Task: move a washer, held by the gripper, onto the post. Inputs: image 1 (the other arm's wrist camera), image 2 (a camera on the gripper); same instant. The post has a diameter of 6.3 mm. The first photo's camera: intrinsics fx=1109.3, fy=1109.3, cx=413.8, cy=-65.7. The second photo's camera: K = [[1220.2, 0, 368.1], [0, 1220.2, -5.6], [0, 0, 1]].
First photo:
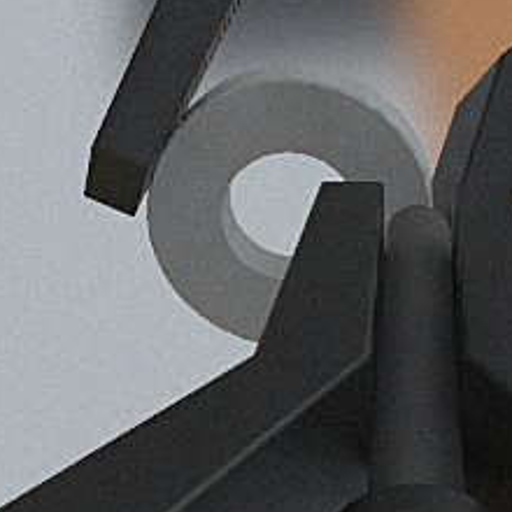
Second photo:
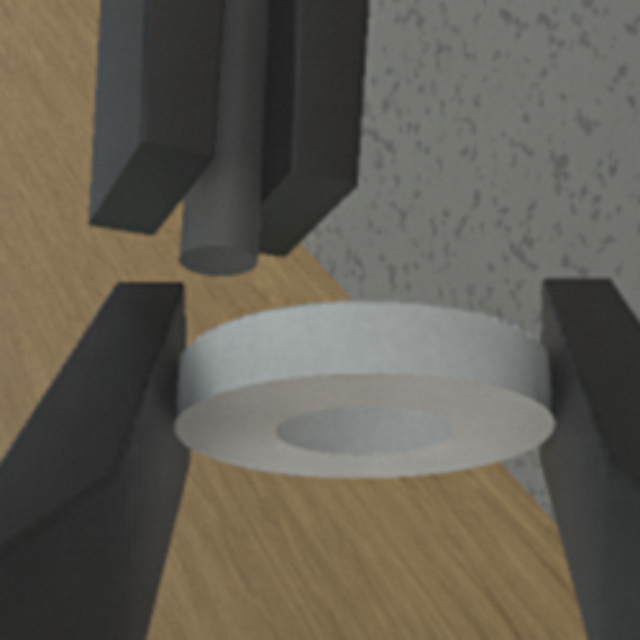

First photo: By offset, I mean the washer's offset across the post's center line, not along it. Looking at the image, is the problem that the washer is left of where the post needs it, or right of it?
It's left of it.
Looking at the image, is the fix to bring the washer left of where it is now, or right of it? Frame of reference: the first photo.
The fix is to bring it right.
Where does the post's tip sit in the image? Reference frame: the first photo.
(418,235)
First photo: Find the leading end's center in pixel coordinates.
(289,217)
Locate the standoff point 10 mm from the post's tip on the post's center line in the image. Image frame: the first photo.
(418,192)
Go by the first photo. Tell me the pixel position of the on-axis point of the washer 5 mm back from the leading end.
(294,196)
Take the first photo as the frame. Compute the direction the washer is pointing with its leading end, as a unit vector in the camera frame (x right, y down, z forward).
[-0.01, 0.18, -0.98]
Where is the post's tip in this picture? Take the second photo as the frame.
(218,261)
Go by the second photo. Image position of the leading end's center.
(364,365)
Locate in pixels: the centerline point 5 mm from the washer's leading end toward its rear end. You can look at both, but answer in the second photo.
(364,428)
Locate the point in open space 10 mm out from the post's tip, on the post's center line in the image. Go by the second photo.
(210,388)
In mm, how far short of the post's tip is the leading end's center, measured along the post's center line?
6.3 mm
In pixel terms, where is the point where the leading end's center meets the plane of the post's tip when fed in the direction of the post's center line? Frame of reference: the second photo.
(363,290)
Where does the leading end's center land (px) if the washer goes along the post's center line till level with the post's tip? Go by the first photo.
(281,245)
